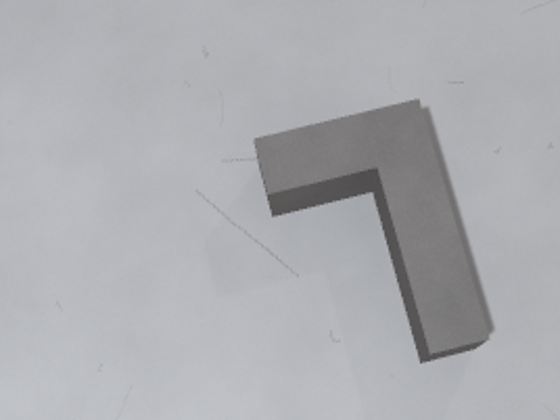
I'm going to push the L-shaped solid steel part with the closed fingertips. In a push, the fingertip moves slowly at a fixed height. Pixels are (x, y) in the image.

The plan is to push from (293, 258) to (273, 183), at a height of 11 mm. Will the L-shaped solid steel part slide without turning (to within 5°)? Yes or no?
No
